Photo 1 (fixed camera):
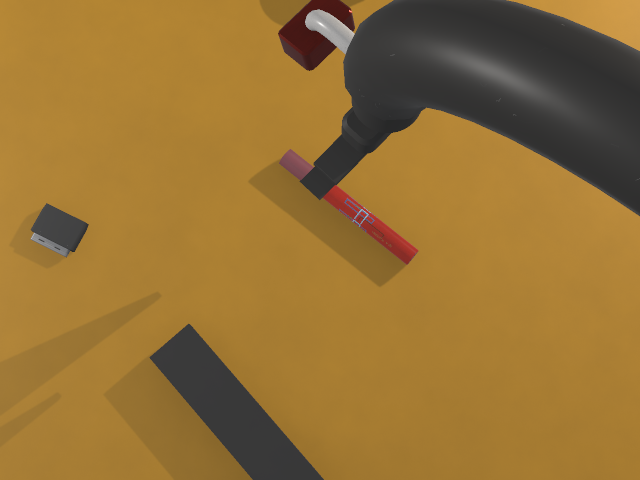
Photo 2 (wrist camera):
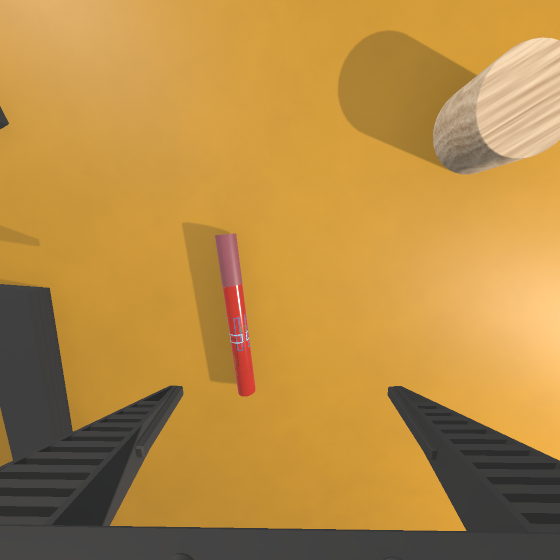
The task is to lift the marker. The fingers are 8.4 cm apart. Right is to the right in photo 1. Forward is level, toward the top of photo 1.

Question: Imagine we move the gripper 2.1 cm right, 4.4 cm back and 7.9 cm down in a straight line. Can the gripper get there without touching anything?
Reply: Yes.
